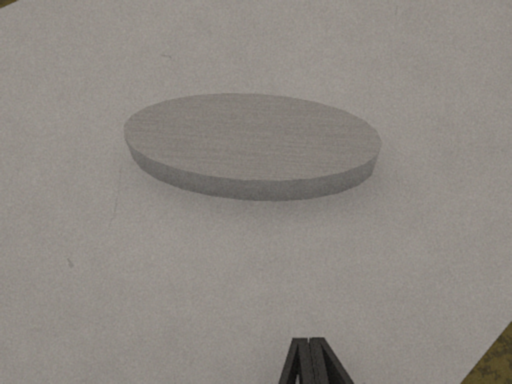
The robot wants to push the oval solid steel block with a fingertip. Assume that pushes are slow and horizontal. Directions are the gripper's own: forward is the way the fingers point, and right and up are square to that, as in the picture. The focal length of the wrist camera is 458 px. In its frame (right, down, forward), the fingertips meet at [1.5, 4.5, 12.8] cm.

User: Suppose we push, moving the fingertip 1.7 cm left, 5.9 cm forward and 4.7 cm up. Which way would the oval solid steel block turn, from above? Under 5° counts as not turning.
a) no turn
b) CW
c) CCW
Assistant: a

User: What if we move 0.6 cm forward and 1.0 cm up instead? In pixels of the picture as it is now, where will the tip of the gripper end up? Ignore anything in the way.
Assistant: [306, 309]
